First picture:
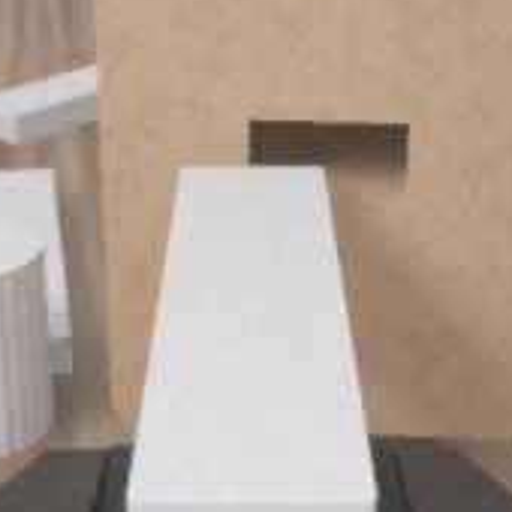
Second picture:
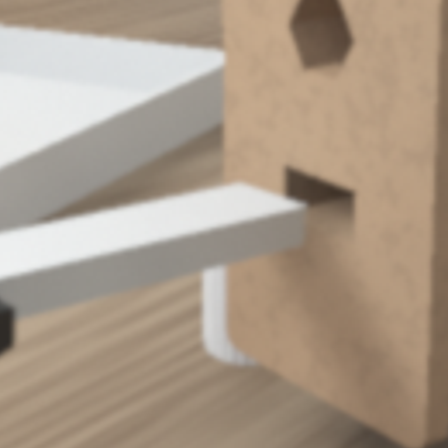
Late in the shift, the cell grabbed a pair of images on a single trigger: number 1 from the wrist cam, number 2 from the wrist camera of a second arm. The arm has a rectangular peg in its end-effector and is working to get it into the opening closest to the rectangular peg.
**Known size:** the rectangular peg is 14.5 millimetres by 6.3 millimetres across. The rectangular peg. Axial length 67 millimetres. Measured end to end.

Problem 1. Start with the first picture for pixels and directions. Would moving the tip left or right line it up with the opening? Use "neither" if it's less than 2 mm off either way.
Right
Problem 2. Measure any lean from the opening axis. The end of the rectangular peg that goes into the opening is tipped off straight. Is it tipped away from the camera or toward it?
away
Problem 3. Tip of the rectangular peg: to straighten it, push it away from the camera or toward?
Toward
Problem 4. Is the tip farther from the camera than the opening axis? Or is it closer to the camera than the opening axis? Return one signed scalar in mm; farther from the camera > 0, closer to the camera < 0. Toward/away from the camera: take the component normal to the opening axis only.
4.3
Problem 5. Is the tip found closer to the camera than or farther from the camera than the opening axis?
Farther
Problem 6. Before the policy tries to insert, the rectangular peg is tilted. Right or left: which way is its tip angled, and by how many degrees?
Left, 4.4 degrees
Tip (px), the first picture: (251, 195)
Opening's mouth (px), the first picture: (327, 159)
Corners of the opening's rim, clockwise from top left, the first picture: (247, 119), (409, 123), (406, 199), (248, 194)
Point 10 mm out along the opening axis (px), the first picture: (323, 195)
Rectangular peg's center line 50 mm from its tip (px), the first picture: (251, 415)
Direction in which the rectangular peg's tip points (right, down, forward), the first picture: [0.00, -0.28, 0.96]
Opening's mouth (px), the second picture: (318, 203)
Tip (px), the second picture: (273, 213)
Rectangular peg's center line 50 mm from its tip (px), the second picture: (5, 275)
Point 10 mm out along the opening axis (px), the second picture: (267, 217)
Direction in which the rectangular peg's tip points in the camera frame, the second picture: [0.75, -0.12, 0.65]
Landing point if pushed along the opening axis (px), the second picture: (286, 209)
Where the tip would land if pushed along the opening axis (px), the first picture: (254, 185)
